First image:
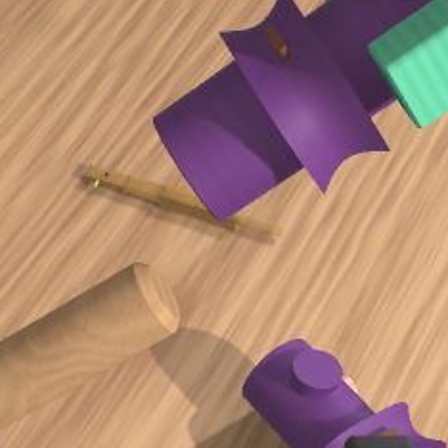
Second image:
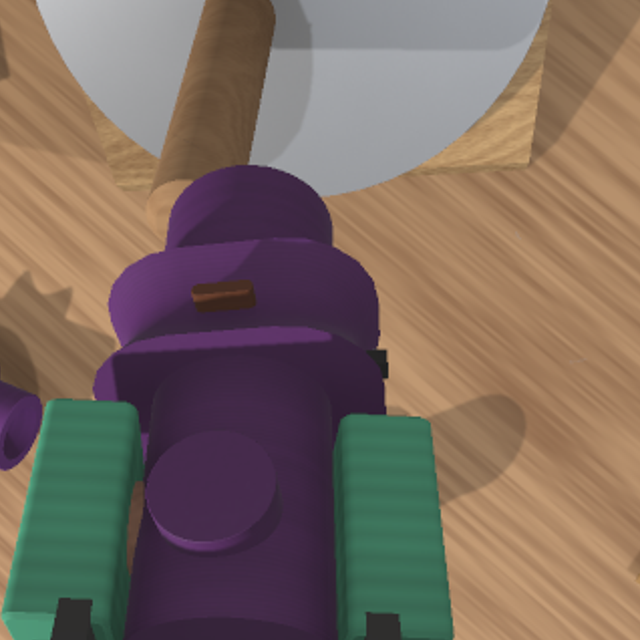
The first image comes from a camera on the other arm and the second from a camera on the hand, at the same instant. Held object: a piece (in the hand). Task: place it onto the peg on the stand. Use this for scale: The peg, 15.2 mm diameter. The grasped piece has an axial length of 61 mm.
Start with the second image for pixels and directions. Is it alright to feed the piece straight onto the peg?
Not yet. Tilt the piece's back end 5° left, pivoting on its leading end. Shift the piece 0.0092 m left and 0.0146 m away from the camera. Then push it straight on.
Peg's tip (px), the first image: (164, 292)
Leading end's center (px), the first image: (187, 170)
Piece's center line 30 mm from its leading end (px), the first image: (329, 72)
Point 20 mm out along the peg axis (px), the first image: (258, 238)
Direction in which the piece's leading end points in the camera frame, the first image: [-0.80, 0.52, 0.29]
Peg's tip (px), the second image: (189, 226)
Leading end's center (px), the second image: (250, 233)
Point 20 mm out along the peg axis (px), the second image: (167, 316)
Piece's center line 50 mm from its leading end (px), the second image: (235, 555)
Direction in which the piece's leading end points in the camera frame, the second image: [0.03, -0.83, 0.55]
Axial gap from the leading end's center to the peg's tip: 0.0147 m
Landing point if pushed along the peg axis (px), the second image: (262, 166)
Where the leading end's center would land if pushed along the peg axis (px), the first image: (119, 211)
